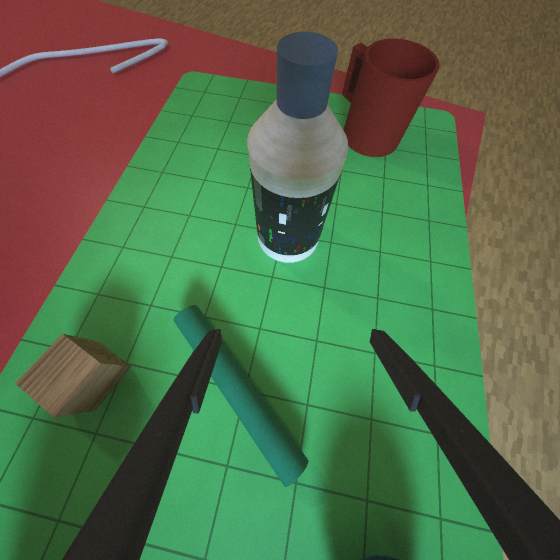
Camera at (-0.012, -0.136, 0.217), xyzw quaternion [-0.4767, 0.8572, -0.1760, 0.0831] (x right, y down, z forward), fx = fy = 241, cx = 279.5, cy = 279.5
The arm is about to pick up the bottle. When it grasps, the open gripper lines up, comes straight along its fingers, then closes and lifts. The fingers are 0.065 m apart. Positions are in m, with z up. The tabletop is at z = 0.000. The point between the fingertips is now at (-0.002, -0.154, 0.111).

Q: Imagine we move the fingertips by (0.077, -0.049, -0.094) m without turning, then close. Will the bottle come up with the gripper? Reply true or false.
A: false

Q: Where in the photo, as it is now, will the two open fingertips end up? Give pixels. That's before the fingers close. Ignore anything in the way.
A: (250, 253) and (319, 254)

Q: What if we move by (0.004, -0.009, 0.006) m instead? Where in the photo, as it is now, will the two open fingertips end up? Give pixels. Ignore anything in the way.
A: (232, 313) and (385, 314)

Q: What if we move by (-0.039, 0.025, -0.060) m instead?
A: (234, 432) and (344, 430)
